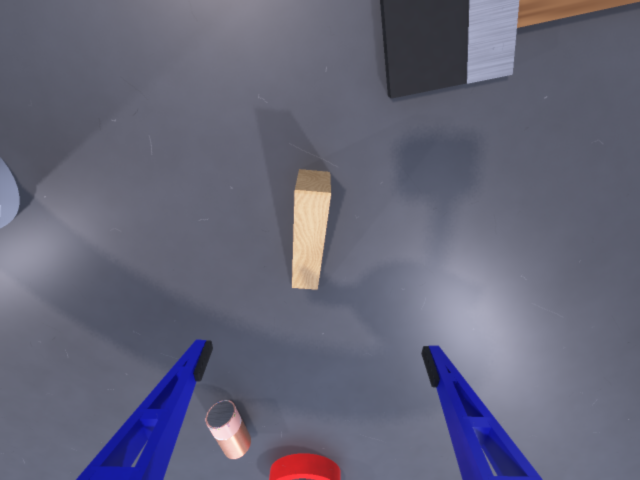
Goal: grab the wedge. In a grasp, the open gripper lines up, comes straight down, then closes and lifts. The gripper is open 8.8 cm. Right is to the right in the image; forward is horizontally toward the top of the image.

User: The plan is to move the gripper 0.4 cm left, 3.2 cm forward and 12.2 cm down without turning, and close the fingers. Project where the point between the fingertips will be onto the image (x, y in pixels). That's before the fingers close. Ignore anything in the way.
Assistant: [314, 175]

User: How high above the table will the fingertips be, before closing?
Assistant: 1.1 cm

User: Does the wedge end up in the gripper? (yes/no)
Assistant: yes

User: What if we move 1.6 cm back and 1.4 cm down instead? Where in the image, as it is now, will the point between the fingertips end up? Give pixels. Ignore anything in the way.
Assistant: [317, 347]

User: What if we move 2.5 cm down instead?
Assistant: [318, 306]
